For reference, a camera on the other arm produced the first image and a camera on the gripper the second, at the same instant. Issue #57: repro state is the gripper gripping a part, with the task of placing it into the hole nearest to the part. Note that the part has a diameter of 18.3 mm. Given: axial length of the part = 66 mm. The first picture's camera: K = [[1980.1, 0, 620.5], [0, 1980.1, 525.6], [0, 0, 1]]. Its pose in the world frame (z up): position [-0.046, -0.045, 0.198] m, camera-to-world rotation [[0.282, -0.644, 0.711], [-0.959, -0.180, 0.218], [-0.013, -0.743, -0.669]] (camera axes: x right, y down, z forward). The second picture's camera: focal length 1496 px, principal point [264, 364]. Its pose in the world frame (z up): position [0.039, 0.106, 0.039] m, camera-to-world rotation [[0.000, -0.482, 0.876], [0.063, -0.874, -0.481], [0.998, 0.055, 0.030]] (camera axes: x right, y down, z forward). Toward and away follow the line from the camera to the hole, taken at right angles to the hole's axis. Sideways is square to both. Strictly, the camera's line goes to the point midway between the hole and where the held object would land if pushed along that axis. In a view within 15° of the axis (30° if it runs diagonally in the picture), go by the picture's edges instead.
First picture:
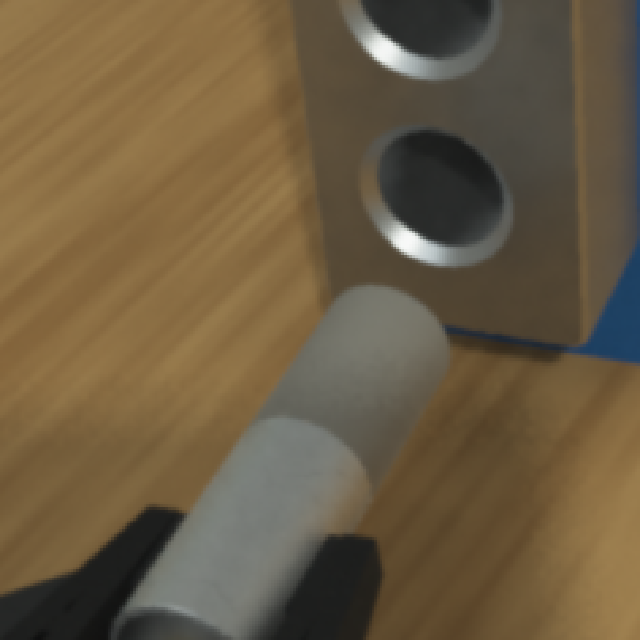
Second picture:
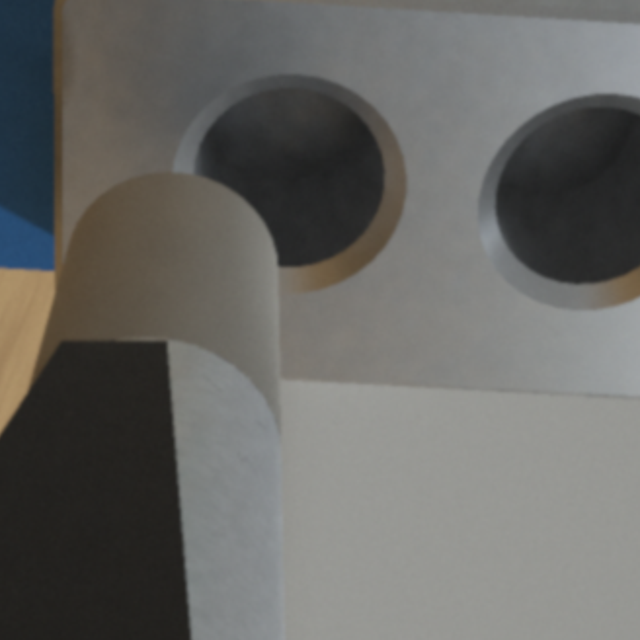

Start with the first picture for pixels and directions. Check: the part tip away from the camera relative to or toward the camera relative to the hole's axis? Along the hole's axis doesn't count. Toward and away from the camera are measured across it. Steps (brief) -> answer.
The first picture: leading end at [389, 339], hole at [435, 197]
The second picture: leading end at [172, 269], hole at [289, 188]
Let g be the gap along the axis, d the offset away from the first picture's camera, and s the offset to the right in the first picture
s ≈ 5.3 mm
In the first picture it looks 19.7 mm out along the axis: 0.63 g + 0.78 d - 0.01 s = 19.7
In the second picture it looks 6.6 mm out along the axis: 0.38 g - 0.56 d + 0.74 s = 6.6
Solving: g = 20.3 mm, d = 9.0 mm
Final answer: Away
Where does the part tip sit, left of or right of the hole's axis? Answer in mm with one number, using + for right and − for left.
5.3
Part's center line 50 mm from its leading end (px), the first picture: [237, 578]
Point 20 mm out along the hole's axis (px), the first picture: [383, 275]
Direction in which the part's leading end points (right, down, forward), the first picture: [0.28, -0.64, 0.71]
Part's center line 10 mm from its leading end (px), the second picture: [165, 322]
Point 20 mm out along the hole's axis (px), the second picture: [292, 275]
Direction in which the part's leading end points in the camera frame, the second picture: [0.00, -0.48, 0.88]
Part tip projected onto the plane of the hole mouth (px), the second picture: [183, 181]
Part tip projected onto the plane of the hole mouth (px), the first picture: [440, 258]
